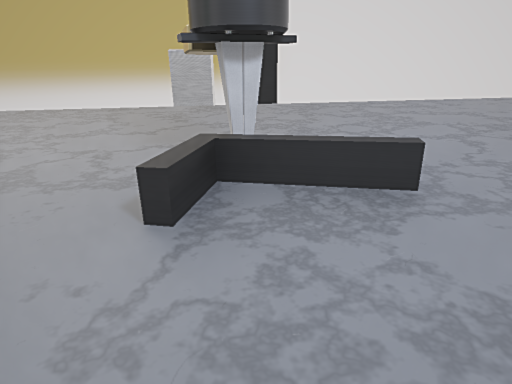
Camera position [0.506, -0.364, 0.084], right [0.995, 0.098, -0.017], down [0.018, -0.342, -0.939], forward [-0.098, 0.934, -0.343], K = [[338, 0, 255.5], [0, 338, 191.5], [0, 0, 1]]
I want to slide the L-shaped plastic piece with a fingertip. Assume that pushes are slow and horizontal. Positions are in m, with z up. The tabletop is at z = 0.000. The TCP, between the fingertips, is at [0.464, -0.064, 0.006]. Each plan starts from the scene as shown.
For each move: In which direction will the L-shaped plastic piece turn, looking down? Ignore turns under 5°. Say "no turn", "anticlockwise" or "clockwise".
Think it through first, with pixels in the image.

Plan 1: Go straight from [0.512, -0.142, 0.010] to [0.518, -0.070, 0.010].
Center of mass: [265, 164]
Path: [297, 182] to [303, 156]
Looking along the push, its line passes 0.025 m right of the center of mass.
Pushing on the right turns it counterclockwise.
Answer: anticlockwise

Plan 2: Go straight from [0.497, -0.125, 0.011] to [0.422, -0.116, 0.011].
Center of mass: [265, 164]
Path: [276, 174] to [181, 170]
Looking along the push, its line passes 0.001 m left of the center of mass.
That leaves almost no lever to turn it.
Answer: no turn

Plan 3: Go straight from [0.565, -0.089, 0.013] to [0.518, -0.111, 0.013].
Center of mass: [265, 164]
Path: [361, 159] to [304, 166]
Looking along the push, its line passes 0.001 m left of the center of mass.
The fingertip meets that side 60° from head-on, so it slides along it, and the force ends up left of the center of mass.
That turns it clockwise.
Answer: clockwise
